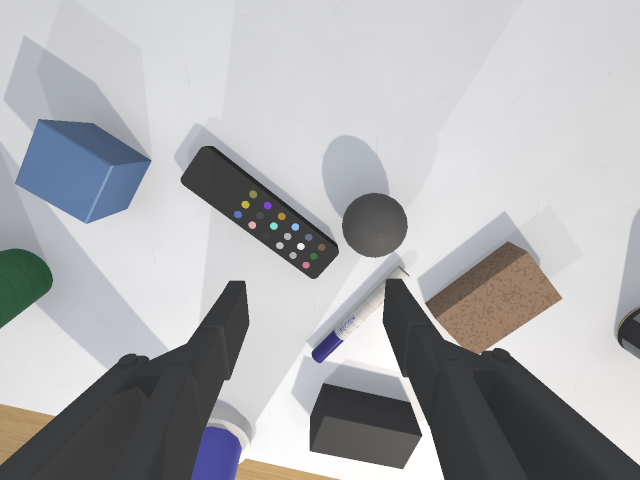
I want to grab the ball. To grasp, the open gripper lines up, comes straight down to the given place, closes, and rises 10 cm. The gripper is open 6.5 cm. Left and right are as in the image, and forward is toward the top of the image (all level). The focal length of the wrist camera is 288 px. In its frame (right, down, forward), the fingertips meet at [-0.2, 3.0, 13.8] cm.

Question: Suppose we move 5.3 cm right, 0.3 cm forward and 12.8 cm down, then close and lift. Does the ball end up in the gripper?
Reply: Yes

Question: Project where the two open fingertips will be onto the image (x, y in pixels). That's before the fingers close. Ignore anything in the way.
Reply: [338, 223] and [410, 222]

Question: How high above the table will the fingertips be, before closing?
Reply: 2.7 cm

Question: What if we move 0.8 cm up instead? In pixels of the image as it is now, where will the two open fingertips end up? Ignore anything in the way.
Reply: [244, 312] and [387, 310]

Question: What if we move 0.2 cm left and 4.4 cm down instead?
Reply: [260, 264] and [364, 263]

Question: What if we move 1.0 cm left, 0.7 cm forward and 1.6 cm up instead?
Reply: [212, 309] and [369, 307]

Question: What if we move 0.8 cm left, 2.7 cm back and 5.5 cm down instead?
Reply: [257, 294] and [351, 293]

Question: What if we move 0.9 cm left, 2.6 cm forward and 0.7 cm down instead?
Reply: [227, 248] and [366, 246]

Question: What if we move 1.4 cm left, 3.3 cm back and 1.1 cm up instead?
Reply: [218, 375] and [354, 373]

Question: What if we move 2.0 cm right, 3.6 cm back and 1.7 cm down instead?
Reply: [295, 340] and [407, 339]

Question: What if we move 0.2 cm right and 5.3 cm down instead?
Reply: [269, 259] and [369, 258]
